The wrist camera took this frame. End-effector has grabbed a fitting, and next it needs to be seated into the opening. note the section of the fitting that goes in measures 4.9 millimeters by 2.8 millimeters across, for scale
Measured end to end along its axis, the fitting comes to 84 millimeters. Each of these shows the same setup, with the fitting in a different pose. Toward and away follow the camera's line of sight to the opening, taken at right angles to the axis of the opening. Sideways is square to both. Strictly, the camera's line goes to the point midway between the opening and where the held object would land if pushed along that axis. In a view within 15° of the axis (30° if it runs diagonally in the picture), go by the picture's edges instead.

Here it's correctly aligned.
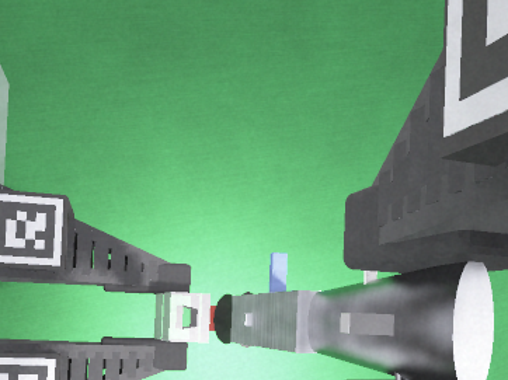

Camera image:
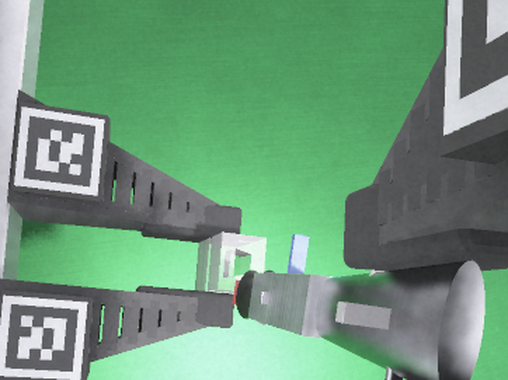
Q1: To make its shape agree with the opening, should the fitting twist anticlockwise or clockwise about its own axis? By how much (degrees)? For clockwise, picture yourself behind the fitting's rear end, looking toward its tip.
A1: 3° anticlockwise

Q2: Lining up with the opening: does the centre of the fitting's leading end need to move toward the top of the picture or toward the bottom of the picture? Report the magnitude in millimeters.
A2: 5.8 mm up

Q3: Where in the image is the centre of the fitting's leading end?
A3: (240, 293)

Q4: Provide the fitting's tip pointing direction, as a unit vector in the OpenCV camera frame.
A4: [-0.30, -0.05, 0.95]

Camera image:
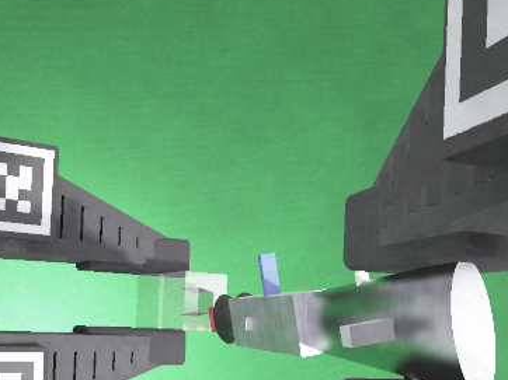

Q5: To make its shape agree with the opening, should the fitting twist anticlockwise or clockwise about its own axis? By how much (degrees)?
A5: 11° clockwise

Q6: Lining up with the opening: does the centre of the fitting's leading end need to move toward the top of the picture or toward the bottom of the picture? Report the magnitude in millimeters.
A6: 3.2 mm up

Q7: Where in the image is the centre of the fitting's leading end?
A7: (216, 318)

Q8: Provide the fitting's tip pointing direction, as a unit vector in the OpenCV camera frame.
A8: [-0.37, 0.01, 0.93]

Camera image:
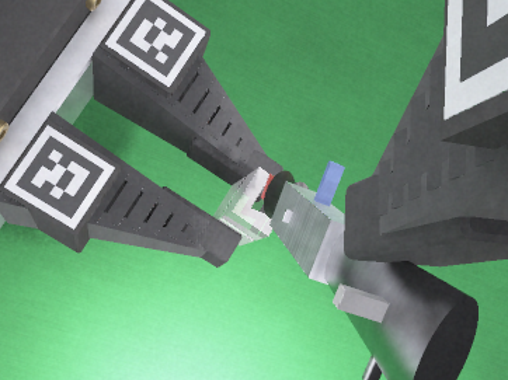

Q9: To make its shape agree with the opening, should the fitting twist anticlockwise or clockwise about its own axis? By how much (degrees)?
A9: 16° clockwise

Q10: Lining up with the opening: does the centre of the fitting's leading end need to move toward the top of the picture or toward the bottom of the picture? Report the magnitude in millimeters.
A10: 1.8 mm down

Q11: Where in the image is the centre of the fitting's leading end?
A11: (271, 187)

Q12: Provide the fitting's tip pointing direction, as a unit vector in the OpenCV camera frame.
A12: [-0.21, -0.32, 0.92]
